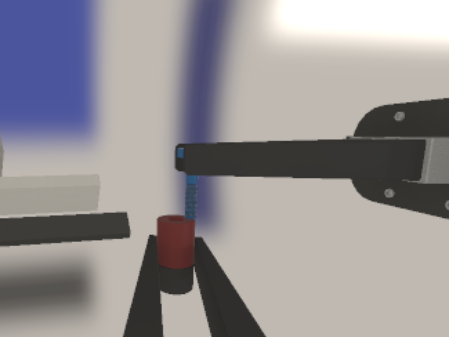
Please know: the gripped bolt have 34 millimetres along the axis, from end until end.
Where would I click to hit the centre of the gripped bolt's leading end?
(190, 217)

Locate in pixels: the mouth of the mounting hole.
(175, 218)

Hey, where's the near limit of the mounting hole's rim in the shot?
(175, 220)

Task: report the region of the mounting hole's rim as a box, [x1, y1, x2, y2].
[168, 217, 183, 220]

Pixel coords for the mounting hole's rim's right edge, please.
(183, 219)

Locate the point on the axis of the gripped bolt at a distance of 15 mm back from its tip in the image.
(191, 187)

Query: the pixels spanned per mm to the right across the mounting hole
2.1

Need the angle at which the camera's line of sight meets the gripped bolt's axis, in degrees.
77°

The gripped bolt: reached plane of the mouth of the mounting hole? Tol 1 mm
yes

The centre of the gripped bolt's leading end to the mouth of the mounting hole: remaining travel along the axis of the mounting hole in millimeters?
0 mm

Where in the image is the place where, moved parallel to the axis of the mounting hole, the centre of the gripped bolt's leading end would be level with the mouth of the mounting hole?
(190, 218)

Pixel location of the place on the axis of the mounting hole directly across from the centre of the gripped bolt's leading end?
(175, 218)

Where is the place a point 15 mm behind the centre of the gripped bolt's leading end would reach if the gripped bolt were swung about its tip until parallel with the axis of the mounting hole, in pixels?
(191, 187)

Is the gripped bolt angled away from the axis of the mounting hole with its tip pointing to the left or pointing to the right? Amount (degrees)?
0°

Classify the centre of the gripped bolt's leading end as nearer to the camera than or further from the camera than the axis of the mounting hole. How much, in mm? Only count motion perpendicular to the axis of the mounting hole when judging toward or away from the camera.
Can't tell exactly from this view: somewhere between 1 mm further and 13 mm further. A closer look or another angle would help.

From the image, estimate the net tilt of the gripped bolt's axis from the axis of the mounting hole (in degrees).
0°
